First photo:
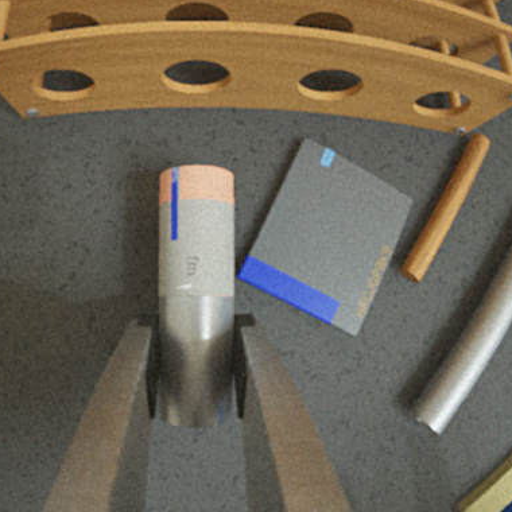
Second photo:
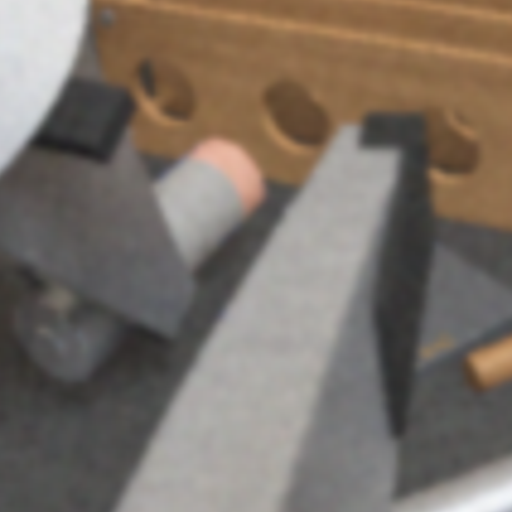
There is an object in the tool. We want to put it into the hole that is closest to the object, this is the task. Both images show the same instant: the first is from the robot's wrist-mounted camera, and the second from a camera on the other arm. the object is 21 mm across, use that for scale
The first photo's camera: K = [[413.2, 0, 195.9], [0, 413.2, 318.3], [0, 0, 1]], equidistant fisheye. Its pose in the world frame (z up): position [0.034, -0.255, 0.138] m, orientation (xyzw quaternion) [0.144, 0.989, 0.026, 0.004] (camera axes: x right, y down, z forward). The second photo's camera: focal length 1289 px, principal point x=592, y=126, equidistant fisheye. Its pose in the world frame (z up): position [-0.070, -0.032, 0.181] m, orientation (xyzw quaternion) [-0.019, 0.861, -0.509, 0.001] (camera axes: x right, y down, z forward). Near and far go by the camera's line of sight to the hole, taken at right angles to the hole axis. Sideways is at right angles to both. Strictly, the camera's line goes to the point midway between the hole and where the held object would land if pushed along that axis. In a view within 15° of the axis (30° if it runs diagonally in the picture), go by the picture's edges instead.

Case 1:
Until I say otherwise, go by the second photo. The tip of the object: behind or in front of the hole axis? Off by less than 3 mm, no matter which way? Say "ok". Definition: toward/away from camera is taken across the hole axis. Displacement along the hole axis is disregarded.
ok
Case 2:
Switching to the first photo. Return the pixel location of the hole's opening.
x=196, y=77
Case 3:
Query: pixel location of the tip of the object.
x=196, y=175
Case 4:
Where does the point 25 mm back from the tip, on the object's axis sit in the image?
x=196, y=261
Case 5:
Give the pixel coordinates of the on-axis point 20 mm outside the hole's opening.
x=196, y=134
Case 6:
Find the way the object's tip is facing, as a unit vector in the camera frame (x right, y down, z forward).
[0.00, -1.00, -0.05]
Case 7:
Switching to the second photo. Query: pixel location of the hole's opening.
x=294, y=116
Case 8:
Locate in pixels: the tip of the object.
x=227, y=177
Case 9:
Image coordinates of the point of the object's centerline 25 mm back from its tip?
x=170, y=230
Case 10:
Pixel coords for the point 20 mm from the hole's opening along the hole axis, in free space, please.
x=255, y=152
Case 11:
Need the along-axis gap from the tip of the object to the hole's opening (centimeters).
3.3
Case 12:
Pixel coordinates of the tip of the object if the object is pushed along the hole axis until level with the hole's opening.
x=294, y=116
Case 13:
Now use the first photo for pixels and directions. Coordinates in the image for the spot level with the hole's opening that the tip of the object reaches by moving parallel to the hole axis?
x=196, y=77
